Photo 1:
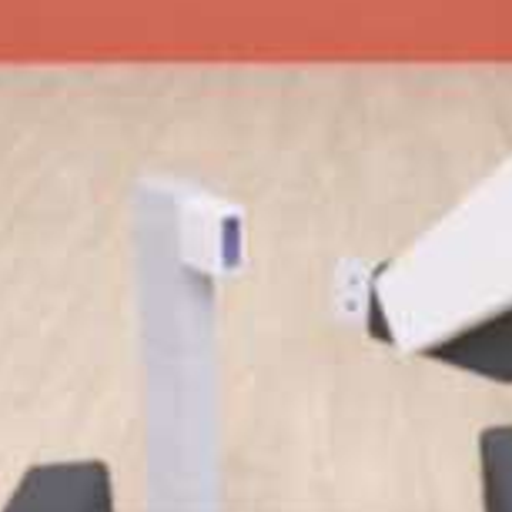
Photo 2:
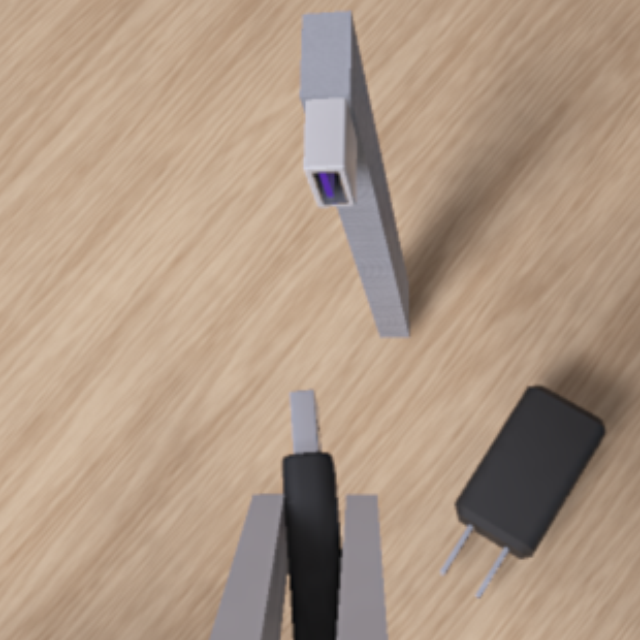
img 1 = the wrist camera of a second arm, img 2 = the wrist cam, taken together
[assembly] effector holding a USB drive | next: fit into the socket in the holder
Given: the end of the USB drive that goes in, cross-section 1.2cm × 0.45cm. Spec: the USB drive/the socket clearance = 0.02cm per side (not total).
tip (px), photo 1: (340, 286)
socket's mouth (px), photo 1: (231, 243)
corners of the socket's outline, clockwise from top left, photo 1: (221, 219), (239, 215), (240, 266), (223, 271)
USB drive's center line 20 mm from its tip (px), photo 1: (411, 308)
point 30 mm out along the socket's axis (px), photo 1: (311, 273)
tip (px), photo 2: (304, 399)
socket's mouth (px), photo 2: (330, 188)
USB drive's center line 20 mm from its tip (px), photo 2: (312, 505)
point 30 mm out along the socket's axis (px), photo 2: (327, 327)
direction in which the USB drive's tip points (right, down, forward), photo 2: [-0.10, -0.96, 0.27]
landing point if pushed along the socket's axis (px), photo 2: (310, 184)
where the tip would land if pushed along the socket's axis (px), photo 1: (217, 238)
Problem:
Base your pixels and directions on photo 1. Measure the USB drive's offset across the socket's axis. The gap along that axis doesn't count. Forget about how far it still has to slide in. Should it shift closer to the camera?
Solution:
No
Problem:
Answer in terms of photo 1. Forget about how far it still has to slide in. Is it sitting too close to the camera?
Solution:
Yes
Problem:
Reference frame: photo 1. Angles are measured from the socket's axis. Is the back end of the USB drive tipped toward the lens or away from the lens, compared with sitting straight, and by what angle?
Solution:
Away from the lens, 5°
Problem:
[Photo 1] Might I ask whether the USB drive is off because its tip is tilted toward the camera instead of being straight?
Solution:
Yes
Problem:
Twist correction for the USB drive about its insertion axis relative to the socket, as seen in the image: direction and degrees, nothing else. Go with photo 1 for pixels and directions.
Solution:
counterclockwise 6°
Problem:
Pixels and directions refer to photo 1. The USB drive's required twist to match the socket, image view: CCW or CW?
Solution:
CCW
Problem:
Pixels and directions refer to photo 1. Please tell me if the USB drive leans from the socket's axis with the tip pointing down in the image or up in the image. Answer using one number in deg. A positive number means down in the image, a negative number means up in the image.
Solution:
2
